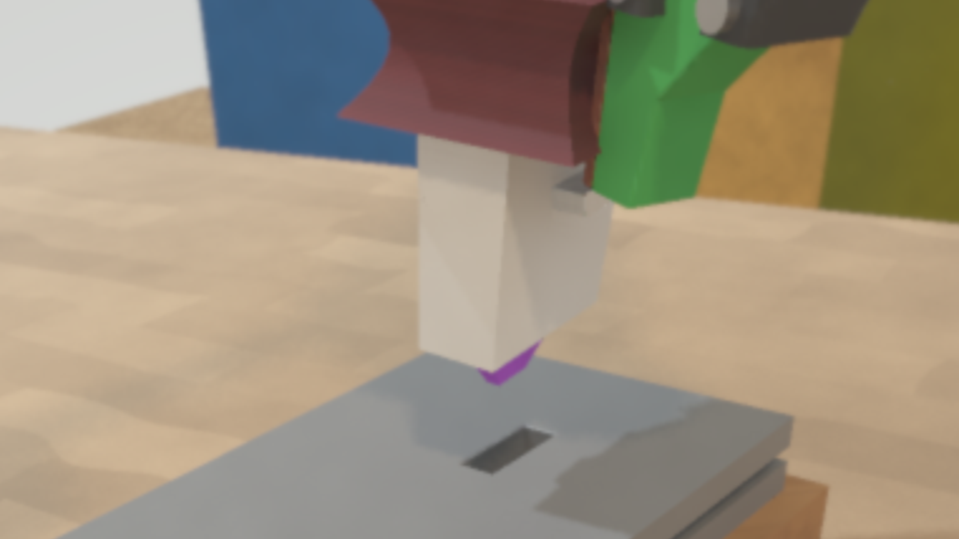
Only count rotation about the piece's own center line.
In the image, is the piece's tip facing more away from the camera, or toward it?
Away
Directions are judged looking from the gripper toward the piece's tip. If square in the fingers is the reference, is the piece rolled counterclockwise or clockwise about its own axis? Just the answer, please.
Counterclockwise
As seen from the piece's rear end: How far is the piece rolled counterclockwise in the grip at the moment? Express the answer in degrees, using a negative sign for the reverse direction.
+28
